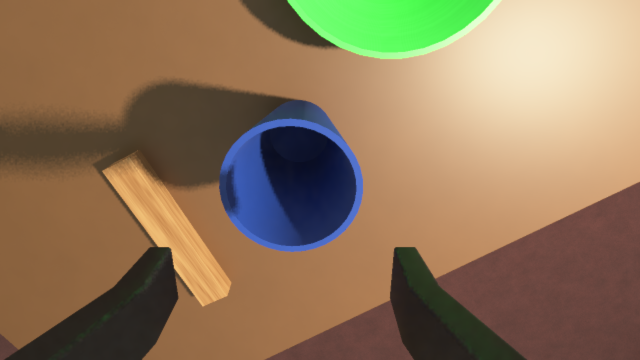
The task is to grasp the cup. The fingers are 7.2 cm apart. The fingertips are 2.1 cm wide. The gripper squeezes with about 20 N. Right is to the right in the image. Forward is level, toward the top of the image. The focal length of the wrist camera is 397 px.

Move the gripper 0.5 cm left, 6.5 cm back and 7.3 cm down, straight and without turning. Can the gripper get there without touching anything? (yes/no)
yes

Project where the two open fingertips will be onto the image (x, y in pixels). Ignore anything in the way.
(224, 295) and (352, 295)

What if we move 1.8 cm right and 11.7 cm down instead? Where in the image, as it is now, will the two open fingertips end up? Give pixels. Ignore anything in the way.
(267, 160) and (386, 161)

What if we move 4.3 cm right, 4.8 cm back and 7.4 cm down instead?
(309, 268) and (439, 267)

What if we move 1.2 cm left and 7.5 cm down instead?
(200, 187) and (342, 187)

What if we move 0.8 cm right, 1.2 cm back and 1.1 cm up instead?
(195, 324) and (421, 324)

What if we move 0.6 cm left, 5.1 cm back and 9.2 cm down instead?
(226, 256) and (347, 256)

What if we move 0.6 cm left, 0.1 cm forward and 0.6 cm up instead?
(150, 282) and (377, 281)

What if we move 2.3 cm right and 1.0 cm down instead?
(249, 257) and (451, 257)
